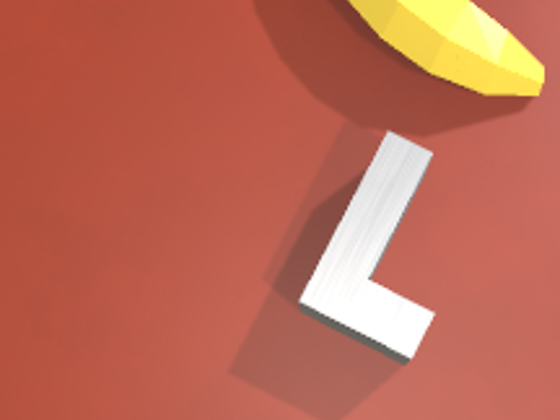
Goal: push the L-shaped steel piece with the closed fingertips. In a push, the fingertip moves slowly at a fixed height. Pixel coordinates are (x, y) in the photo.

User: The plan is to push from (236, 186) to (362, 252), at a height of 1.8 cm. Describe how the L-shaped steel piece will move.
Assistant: It slides along with almost no turn.
